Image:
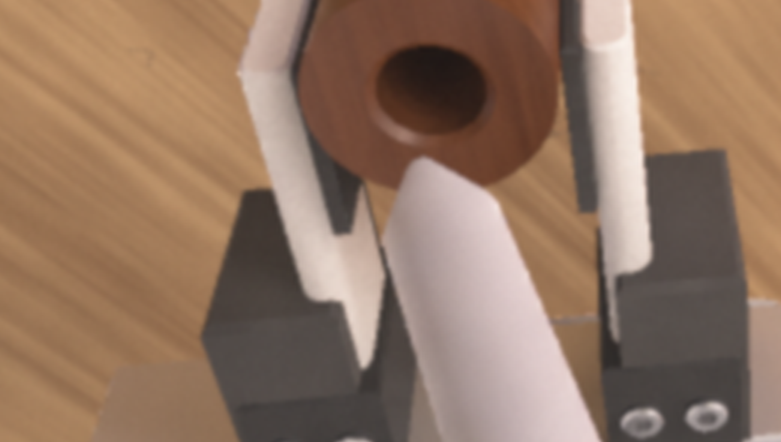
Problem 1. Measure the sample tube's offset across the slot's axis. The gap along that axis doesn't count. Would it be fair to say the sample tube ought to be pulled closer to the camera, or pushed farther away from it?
pulled

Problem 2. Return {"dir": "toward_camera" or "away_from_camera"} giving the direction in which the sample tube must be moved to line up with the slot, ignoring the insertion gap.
{"dir": "toward_camera"}

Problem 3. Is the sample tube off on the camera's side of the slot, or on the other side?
the other side

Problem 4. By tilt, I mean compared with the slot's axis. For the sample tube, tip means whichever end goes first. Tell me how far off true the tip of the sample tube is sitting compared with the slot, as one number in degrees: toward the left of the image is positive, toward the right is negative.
17°

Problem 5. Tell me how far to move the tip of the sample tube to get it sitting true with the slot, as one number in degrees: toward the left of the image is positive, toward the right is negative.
-17°

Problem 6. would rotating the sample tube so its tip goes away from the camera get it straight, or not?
no

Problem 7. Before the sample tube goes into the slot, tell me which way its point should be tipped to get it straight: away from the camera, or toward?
Toward
